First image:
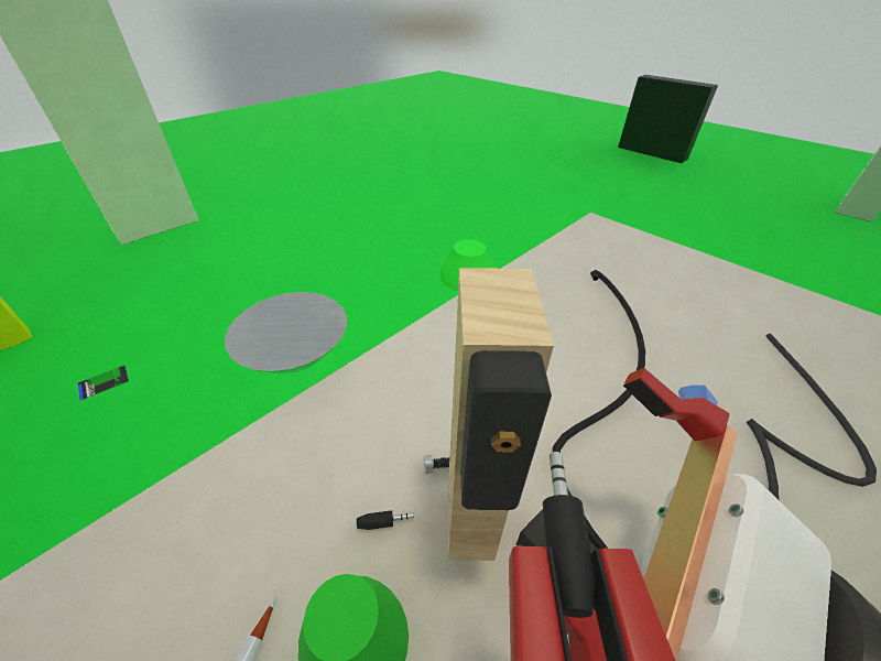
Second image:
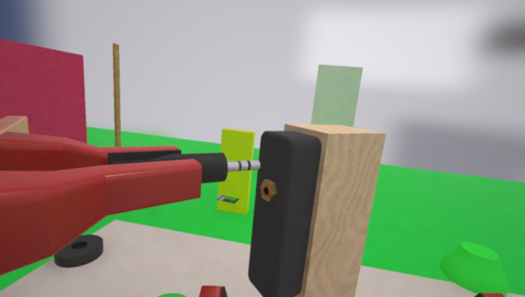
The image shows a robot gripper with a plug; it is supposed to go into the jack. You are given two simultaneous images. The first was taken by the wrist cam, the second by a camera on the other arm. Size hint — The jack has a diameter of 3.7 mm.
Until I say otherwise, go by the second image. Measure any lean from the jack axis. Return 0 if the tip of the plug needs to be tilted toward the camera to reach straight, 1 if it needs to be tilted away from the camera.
1

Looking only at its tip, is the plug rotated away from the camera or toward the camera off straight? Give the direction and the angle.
Toward the camera, 4.6°

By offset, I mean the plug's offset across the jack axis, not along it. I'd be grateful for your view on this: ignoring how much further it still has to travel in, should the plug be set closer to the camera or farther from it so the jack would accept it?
farther

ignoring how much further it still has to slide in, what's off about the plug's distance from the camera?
it's too close

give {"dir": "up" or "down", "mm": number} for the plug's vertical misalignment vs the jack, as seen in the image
{"dir": "up", "mm": 10.5}

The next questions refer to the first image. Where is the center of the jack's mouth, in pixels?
(506, 444)

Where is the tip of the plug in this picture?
(555, 454)

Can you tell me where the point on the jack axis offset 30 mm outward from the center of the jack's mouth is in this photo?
(518, 542)

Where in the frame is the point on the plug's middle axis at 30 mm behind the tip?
(571, 575)

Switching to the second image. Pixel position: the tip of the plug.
(259, 164)

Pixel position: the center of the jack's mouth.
(266, 190)

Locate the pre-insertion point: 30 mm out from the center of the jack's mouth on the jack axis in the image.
(199, 201)

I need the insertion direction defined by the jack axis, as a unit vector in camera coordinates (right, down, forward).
[0.82, -0.04, 0.57]

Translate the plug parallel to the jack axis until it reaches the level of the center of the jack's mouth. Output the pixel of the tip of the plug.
(285, 162)

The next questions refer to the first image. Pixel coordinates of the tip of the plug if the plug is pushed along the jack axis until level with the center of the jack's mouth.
(547, 416)

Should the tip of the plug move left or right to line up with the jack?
left

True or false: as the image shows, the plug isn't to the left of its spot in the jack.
True
